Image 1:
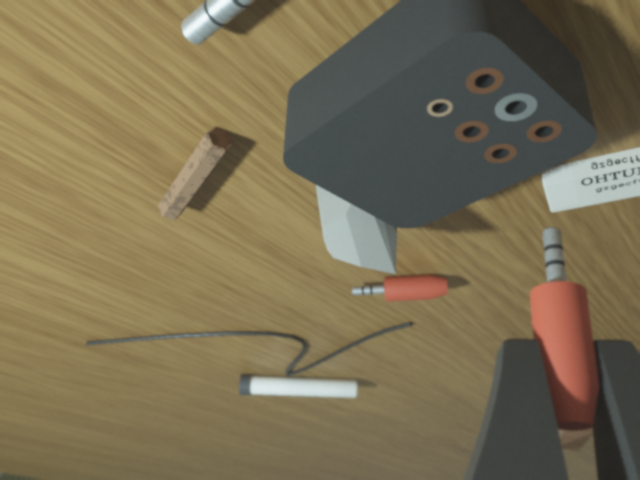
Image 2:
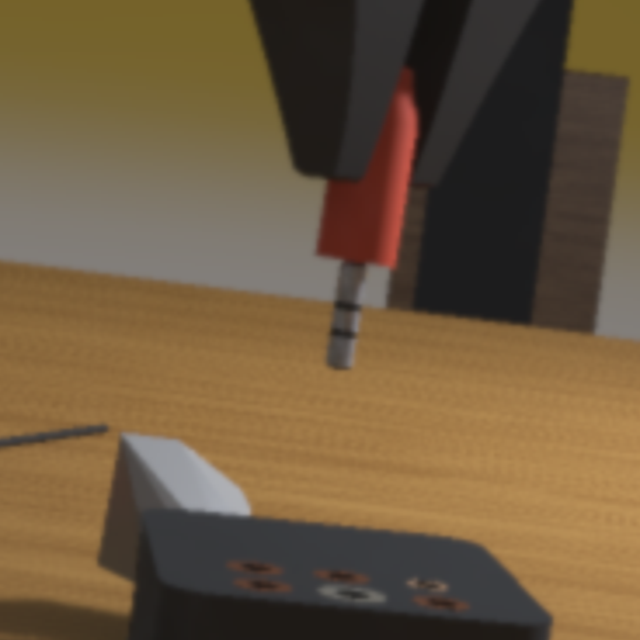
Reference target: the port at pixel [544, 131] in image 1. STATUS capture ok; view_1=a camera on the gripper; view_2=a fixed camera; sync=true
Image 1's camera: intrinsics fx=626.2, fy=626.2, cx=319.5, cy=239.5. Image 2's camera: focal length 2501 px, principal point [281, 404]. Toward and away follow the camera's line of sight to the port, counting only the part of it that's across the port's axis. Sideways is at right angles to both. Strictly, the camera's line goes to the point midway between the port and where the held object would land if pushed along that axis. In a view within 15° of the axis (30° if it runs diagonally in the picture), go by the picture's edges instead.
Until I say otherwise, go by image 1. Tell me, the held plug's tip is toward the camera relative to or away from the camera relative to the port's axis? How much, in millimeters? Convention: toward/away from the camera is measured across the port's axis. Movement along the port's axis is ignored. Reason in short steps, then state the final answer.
Image 1: tip at [551, 229], port at [544, 131]
Image 2: tip at [337, 369], port at [263, 585]
Let g be the gap along the axis, d the offset away from image 1's camera, and s the offset to the right in image 1
s ≈ -1.9 mm
In image 1 it looks 19.7 mm out along the axis: 0.79 g + 0.61 d = 19.7
In image 2 it looks 6.1 mm across the axis (right is positive): -0.95 d - 0.32 s = 6.1
Solving: g = 29.4 mm, d = -5.8 mm
Final answer: 5.8 mm toward
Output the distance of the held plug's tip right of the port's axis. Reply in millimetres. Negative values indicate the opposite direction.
-1.9
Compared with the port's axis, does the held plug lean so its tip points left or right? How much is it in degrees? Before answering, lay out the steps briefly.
Tip at [551, 229]
30 mm back along its center line: [566, 374]
If it were straight, that would be at [576, 374]
The difference has a component of 9.5 px left
At about 5.95 px/mm, that's 9.5 / 5.95 = 1.6 mm
Its back end leans asin(1.6 / 30) = 3° that way, so its tip points right
Final answer: 3° right
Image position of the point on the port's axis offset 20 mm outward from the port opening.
[557, 204]
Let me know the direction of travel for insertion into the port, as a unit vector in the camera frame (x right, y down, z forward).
[0.03, -0.87, 0.49]
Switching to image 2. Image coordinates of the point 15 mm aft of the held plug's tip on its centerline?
[355, 253]
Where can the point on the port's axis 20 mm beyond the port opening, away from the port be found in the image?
[281, 434]
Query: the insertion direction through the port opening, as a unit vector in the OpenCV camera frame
[-0.12, 0.99, 0.12]
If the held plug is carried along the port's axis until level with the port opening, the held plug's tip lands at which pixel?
[309, 591]
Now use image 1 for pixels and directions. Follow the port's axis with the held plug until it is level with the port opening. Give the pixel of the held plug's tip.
[532, 118]
